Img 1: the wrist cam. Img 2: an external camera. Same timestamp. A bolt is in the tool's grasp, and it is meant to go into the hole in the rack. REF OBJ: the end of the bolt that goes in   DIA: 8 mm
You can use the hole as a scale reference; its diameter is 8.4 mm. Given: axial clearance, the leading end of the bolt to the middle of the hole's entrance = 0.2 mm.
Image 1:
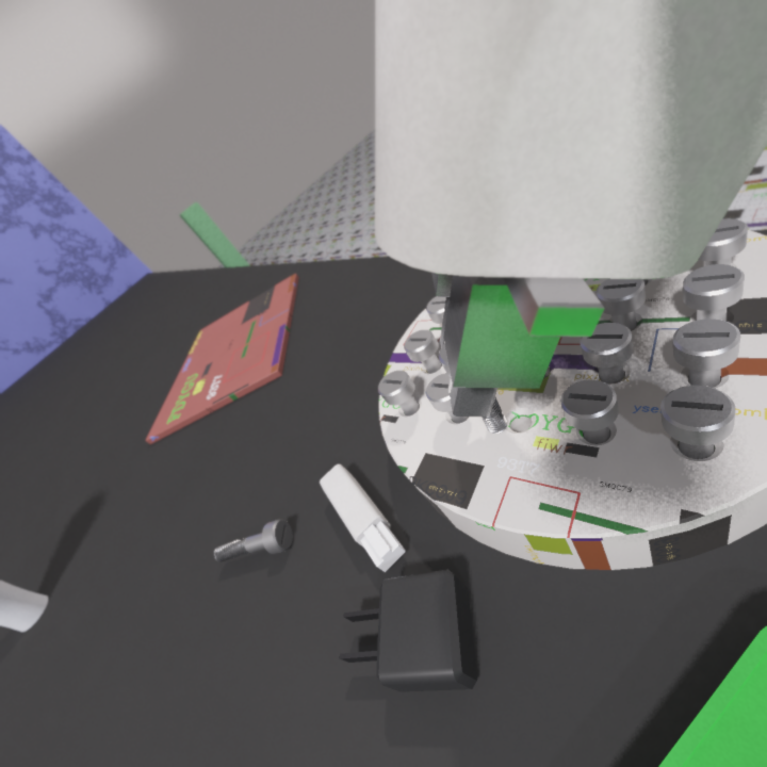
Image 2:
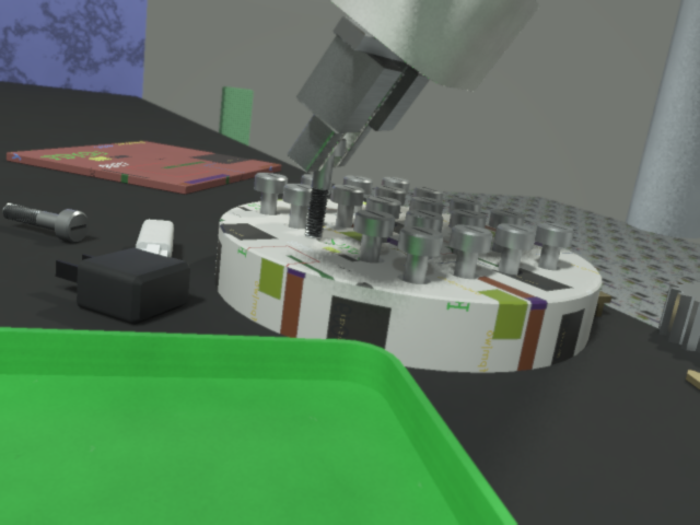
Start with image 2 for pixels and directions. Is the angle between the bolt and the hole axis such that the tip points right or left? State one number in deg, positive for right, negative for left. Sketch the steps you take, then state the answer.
Tip at (313, 236)
20 mm back along its center line: (320, 189)
If it were straight, that would be at (319, 189)
The difference has a component of 1.2 px right
At about 2.44 px/mm, that's 1.2 / 2.44 = 0.5 mm
Its tail end leans asin(0.5 / 20) = 1° that way, so its tip points left
So: -1
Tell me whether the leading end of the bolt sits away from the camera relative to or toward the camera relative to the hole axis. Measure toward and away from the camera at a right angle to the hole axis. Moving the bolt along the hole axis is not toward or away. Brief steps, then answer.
Image 2: tip at (313, 236), hole at (330, 241)
Image 1: tip at (497, 425), hole at (519, 420)
Let g be the gap along the axis, d the offset away from image 2's camera, and s the offset to the right in image 2
s ≈ -7.4 mm
In image 2 it looks 1.0 mm out along the axis: 0.97 g + 0.23 d = 1.0
In image 1 it looks 1.1 mm out along the axis: 0.63 g + 0.74 d + 0.23 s = 1.1
Solving: g = 0.2 mm, d = 3.6 mm
So: away
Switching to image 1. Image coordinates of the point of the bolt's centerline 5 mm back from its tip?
(493, 417)
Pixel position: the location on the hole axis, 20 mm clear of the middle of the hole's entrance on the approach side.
(503, 386)
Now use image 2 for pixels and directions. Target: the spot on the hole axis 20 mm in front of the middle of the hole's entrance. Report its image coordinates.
(336, 193)
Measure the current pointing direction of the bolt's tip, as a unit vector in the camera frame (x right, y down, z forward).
[-0.16, 0.95, 0.26]
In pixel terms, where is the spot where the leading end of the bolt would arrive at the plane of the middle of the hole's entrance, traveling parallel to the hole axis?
(313, 236)
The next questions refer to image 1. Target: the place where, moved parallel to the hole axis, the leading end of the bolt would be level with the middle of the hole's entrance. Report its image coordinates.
(497, 426)
